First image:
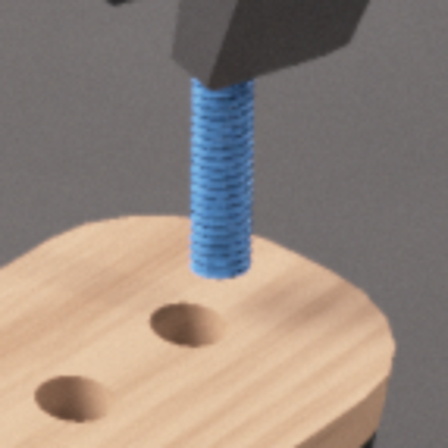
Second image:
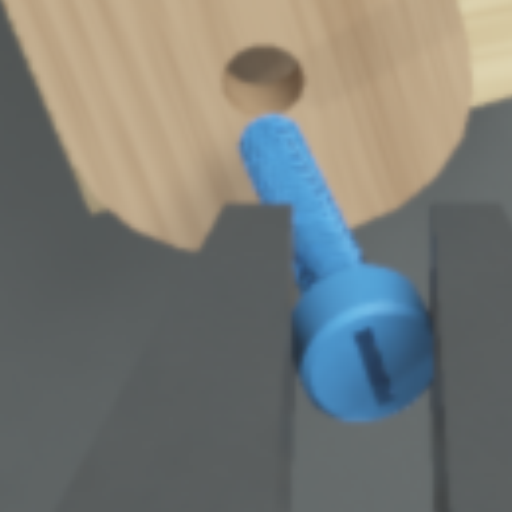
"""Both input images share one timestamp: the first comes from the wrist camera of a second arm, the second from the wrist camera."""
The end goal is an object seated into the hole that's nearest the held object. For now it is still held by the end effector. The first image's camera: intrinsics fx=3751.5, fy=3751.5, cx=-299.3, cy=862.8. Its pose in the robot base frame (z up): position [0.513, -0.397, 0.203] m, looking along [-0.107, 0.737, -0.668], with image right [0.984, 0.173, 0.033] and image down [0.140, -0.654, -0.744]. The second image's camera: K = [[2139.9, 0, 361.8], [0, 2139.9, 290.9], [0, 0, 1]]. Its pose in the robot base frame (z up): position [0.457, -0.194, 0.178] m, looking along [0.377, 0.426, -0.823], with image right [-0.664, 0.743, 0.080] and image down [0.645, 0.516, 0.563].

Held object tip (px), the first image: x=220, y=268
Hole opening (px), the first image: x=188, y=324
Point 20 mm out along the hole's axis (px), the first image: x=219, y=107
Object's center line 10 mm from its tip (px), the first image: x=222, y=150
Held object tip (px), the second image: x=269, y=141
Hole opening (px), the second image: x=263, y=81
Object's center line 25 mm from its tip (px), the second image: x=357, y=329
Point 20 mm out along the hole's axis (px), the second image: x=275, y=222
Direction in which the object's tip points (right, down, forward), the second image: [-0.27, -0.55, 0.79]
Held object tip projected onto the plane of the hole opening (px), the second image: x=266, y=112
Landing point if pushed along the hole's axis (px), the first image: x=213, y=314
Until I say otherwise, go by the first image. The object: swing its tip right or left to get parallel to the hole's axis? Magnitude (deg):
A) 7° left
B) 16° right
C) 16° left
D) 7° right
A
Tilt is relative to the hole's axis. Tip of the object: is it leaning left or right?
Right.
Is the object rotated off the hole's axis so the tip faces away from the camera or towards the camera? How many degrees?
Towards, 8°
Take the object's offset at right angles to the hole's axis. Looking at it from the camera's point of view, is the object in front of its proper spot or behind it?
behind
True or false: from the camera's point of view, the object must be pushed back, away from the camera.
False
